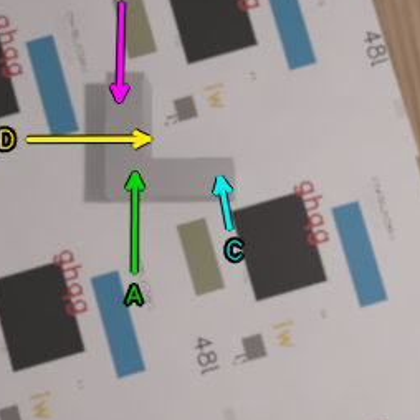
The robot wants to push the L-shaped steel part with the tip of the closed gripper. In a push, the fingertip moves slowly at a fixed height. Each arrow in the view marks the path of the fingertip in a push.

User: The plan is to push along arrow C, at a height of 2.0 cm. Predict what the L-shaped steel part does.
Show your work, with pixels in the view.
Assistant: The push goes from [229, 228] to [220, 178].
In the view, it goes mostly up.
The center of mass is at [155, 156]. Projected to the push's height, it's at [152, 153].
The push's line passes right of the center of mass.
Pushing up, right of the center of mass, turns it counterclockwise.
Answer: It slides, and turns counterclockwise by about 25° (seen from above).
